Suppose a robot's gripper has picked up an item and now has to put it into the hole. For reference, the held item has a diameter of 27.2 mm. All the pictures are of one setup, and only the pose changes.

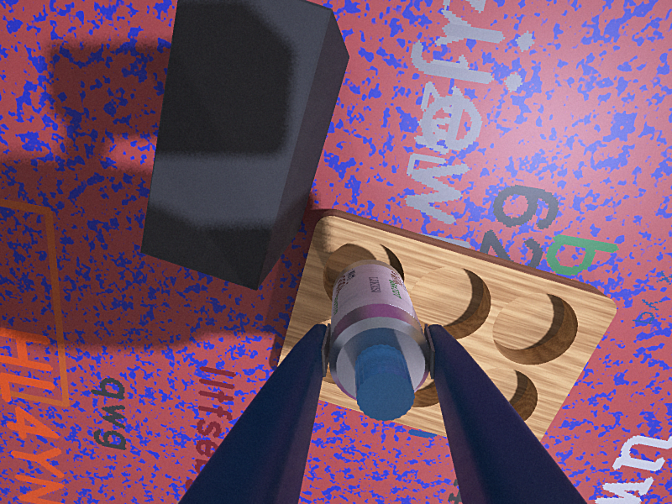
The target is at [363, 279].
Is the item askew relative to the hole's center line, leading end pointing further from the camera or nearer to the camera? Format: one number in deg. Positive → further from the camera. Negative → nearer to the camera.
0.5

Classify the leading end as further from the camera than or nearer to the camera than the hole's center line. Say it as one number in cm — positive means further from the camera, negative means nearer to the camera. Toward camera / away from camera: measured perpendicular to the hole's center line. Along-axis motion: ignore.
0.19

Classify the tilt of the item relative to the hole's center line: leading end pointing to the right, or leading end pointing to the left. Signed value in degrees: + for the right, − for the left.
-4.5

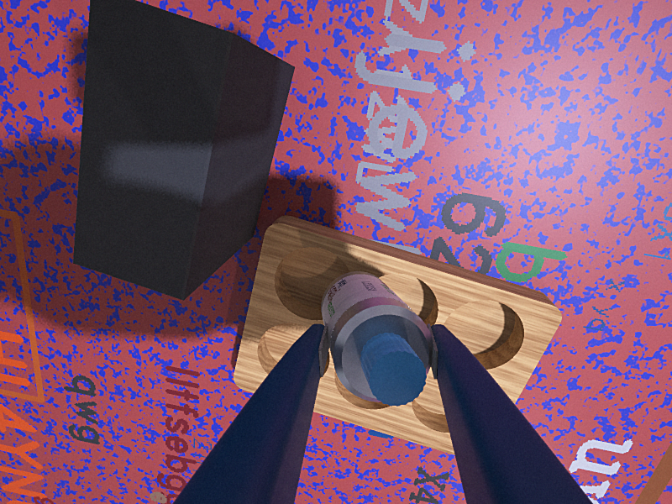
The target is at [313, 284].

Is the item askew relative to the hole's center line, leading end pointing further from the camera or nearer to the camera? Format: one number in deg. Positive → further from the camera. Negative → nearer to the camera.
13.8

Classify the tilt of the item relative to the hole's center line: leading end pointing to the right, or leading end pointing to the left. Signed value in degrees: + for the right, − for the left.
-9.6

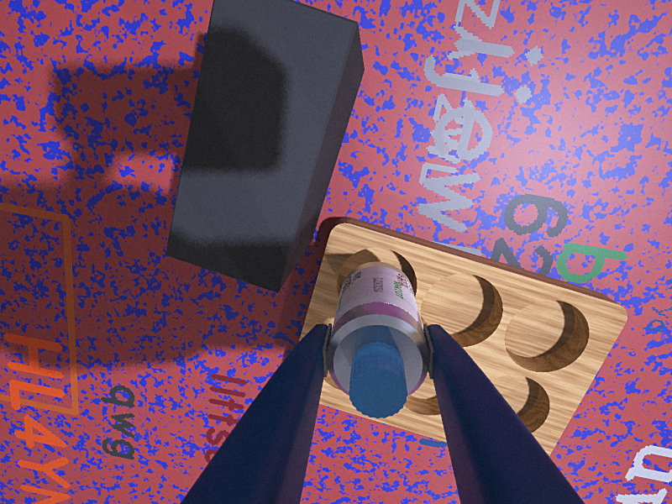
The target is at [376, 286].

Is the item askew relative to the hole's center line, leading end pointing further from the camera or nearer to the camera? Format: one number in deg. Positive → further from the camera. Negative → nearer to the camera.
0.0

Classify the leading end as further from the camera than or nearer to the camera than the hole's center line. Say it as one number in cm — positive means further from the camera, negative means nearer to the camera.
0.00

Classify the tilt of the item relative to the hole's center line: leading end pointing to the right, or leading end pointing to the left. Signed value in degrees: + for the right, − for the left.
0.0
